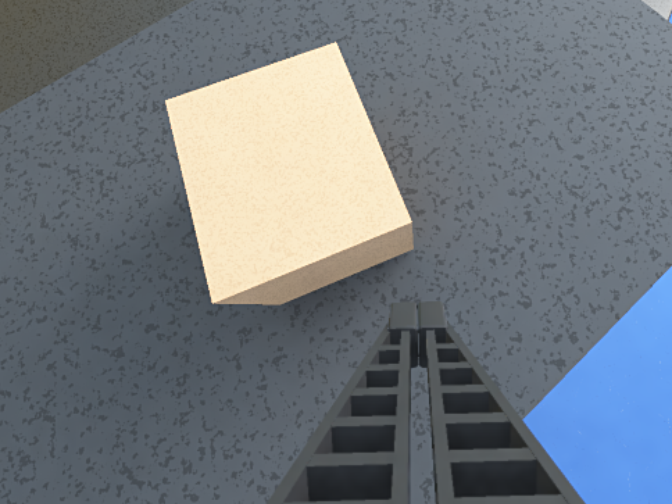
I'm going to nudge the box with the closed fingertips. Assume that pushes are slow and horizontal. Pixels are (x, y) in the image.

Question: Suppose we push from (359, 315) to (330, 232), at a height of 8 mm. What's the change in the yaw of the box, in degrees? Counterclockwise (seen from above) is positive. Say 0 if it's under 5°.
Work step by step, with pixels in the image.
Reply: In the image, it goes mostly up.
The center of mass is at (305, 184). Projected to the push's height, it's at (320, 200).
The push's line passes through the center of mass.
Pushing up, through the center of mass, slides it with almost no turn.
Answer: 0
